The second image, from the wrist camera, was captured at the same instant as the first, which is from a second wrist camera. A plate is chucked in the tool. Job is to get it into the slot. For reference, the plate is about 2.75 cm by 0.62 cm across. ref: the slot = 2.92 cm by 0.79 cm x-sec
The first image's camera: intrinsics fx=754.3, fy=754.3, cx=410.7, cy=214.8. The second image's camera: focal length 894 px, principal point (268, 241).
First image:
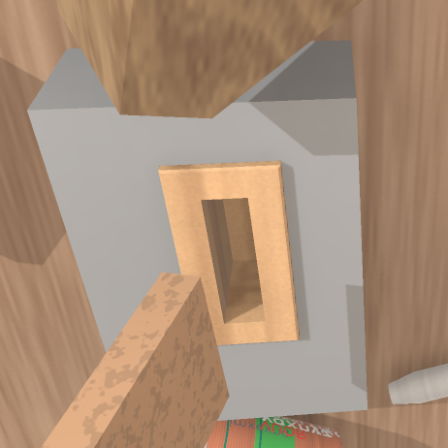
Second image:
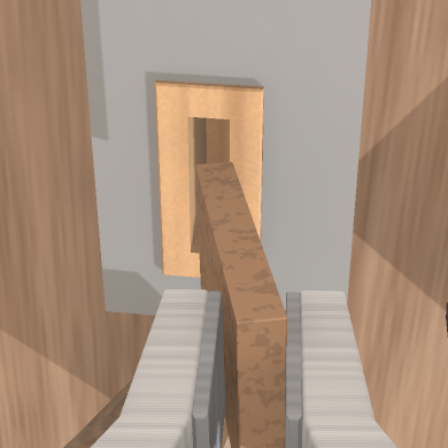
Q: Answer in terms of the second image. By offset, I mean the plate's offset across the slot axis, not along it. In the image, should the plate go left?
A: Yes

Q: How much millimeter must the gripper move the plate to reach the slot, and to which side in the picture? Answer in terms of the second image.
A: 4.1 mm to the left

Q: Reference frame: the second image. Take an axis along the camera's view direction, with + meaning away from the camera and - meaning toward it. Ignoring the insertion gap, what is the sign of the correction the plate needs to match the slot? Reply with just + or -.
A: +

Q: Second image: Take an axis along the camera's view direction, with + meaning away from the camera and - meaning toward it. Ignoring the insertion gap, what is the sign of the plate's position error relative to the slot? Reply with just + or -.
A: -

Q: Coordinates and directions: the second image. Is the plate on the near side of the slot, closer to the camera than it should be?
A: Yes

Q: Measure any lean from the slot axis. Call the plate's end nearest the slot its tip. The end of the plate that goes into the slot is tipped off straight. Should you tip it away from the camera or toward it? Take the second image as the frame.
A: toward

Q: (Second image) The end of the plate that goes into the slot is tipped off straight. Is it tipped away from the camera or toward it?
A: away

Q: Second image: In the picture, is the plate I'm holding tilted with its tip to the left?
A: Yes
